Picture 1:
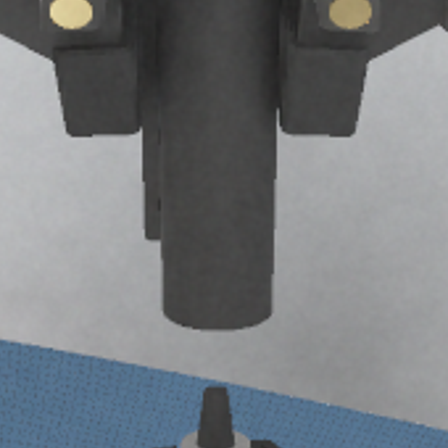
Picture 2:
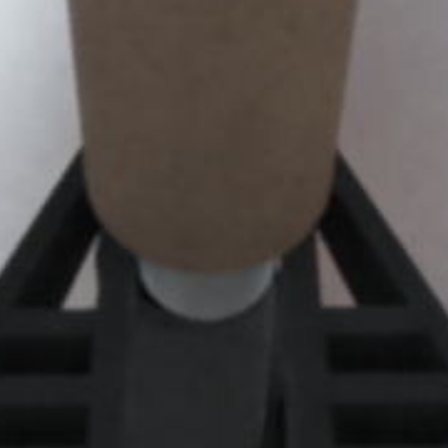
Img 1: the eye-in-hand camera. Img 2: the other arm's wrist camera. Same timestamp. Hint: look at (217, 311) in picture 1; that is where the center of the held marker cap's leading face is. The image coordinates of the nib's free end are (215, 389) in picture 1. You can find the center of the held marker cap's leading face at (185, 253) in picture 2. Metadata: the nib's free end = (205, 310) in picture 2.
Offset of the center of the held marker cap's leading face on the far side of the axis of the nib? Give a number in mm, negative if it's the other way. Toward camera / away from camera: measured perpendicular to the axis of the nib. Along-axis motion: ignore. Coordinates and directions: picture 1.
9.7
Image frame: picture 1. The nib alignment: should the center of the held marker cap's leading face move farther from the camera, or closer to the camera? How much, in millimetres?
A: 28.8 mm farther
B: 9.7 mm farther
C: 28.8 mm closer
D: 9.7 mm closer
D
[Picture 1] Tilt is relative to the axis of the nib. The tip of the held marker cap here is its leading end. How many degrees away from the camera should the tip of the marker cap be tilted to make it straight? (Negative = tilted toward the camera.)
-3°
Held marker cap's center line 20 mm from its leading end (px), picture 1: (217, 174)
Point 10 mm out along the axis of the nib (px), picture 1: (215, 319)
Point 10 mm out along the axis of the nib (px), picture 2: (204, 365)
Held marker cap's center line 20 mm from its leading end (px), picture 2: (186, 367)
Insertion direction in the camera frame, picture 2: [0.00, -0.55, -0.84]
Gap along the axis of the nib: 8.1 mm
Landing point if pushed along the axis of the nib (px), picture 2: (185, 204)
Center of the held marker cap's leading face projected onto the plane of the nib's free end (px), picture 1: (217, 365)
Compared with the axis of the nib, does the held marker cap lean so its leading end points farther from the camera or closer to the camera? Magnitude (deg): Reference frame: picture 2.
3° farther
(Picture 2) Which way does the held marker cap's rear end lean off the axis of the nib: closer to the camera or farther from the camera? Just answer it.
Closer
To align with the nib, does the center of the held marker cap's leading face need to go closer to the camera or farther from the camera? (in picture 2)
Closer
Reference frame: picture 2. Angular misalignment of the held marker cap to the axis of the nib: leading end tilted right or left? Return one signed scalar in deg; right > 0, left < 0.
0
